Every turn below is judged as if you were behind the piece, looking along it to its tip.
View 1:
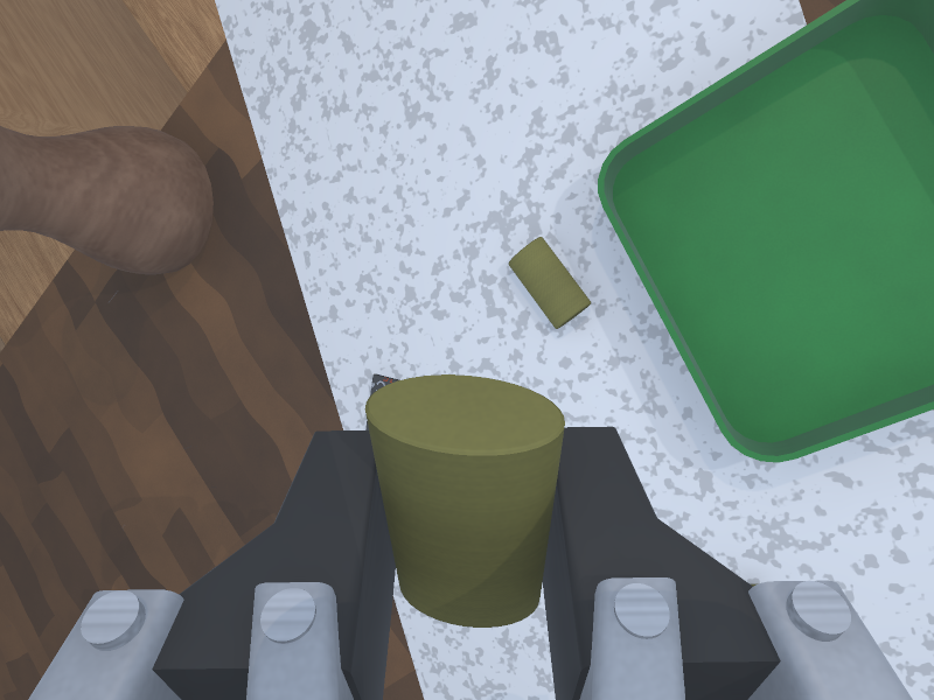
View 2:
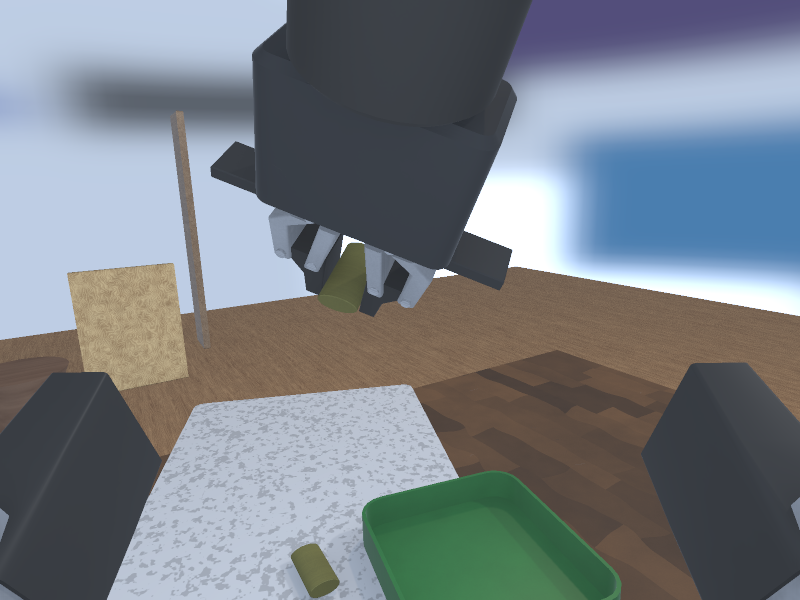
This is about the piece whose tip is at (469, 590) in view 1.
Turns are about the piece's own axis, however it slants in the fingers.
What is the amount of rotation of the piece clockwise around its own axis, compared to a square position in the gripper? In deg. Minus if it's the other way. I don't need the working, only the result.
9
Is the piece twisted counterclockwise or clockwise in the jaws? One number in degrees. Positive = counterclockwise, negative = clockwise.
-9
